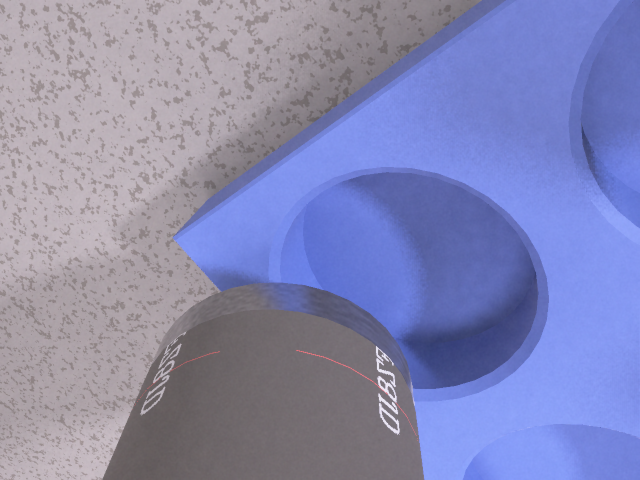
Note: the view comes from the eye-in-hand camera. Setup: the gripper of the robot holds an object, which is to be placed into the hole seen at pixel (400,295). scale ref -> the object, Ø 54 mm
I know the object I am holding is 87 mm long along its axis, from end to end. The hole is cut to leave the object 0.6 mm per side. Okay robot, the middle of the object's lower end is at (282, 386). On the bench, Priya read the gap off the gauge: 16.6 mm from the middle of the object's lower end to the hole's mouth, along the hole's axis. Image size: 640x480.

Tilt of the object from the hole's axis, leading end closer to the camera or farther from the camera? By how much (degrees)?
Farther, 7 degrees
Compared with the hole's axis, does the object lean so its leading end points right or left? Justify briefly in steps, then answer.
Leading end at (282, 386)
20 mm back along its center line: (272, 459)
If it were straight, that would be at (247, 460)
The difference has a component of 22.9 px right
At about 5.42 px/mm, that's 22.9 / 5.42 = 4.2 mm
Its rear end leans asin(4.2 / 20) = 12° that way, so its leading end points left
Answer: Left
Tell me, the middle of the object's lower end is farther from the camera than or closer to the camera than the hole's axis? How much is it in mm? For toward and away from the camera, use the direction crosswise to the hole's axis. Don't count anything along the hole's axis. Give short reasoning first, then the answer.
Leading end at (282, 386), hole at (400, 295)
Gap along the axis ≈ 16.6 mm
Pushed straight in, it lands at (305, 338)
Its miss has a component of 75.0 px farther from the camera
Scale that way ≈ 3.49 px/mm
Offset = 75.0 / 3.49 = 21.5 mm
Answer: Farther, 21.5 mm
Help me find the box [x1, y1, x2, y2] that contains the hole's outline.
[277, 177, 536, 394]
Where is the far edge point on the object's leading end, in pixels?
(256, 468)
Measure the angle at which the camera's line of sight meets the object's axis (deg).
41 degrees
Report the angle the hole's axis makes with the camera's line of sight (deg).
36 degrees
